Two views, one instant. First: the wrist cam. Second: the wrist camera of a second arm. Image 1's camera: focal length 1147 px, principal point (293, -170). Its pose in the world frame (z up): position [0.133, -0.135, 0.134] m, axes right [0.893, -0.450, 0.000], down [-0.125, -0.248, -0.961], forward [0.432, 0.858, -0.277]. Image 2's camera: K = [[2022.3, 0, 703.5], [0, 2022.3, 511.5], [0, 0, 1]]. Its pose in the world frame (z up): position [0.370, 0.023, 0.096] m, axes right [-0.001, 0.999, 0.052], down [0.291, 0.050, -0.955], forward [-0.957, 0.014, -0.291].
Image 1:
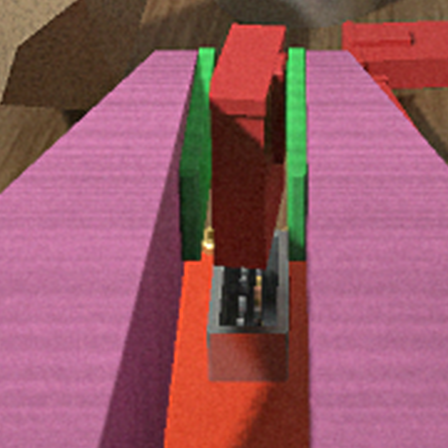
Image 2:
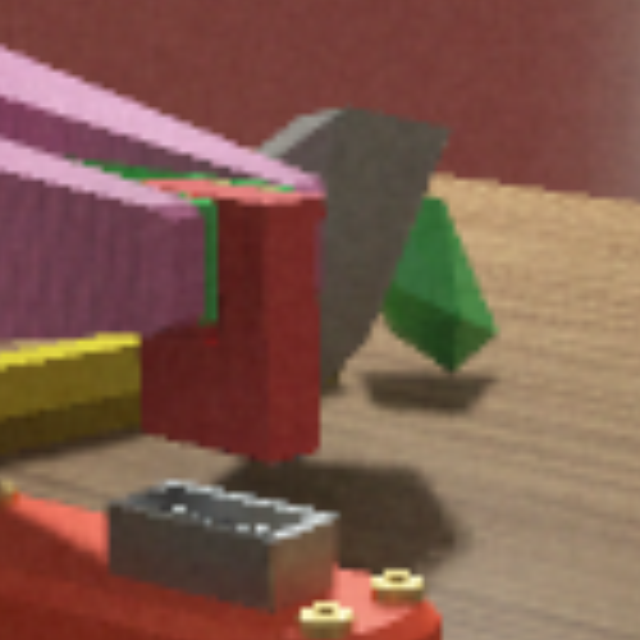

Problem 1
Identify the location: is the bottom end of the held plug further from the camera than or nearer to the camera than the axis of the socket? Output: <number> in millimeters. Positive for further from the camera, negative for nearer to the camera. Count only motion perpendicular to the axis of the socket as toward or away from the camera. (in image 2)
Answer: -1.0
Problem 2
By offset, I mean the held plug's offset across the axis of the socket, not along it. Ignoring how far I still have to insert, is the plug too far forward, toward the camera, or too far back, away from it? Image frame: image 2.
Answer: It's too far forward.
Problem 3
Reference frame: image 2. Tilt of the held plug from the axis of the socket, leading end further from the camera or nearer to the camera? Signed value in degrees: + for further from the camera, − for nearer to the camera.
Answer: -1
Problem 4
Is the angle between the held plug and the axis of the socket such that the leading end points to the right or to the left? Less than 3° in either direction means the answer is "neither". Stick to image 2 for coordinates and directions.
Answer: neither
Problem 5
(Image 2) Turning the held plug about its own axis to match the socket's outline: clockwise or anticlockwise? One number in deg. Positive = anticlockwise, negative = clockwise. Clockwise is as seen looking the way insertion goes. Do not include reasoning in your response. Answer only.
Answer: 7
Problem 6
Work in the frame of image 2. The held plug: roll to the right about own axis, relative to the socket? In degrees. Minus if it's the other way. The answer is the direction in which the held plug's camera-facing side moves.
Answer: -7
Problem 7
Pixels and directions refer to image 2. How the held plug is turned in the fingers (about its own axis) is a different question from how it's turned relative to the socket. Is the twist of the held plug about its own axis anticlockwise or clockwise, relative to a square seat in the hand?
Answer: Clockwise
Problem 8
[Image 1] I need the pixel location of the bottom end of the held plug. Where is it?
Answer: (250, 226)
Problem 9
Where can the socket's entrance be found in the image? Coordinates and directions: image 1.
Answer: (250, 278)
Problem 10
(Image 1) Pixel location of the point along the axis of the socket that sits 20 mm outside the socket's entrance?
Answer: (248, 140)
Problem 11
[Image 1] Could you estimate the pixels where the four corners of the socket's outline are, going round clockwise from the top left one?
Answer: (226, 236), (279, 236), (277, 325), (218, 325)
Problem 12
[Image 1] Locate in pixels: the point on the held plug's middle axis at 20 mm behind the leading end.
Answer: (248, 87)
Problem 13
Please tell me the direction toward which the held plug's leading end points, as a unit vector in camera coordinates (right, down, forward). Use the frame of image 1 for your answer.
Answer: [0.01, 0.95, 0.30]
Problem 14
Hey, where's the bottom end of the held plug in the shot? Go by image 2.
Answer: (230, 443)
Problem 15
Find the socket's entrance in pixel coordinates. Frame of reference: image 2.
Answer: (220, 509)
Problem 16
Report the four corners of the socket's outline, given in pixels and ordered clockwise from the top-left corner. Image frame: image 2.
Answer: (122, 502), (173, 485), (318, 516), (270, 535)
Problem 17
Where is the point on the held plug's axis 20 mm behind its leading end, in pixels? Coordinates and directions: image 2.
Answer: (224, 232)
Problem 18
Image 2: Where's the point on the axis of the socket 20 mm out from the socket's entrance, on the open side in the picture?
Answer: (216, 303)
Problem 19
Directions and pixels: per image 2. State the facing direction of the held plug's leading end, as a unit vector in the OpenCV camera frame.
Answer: [-0.04, 0.96, 0.28]
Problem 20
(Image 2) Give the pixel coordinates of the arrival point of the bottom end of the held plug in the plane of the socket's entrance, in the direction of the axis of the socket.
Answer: (231, 512)
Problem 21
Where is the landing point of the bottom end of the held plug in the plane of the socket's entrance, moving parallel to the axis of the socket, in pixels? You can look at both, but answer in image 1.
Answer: (251, 271)
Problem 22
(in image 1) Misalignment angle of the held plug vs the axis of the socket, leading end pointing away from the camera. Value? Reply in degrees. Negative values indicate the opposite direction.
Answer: 1
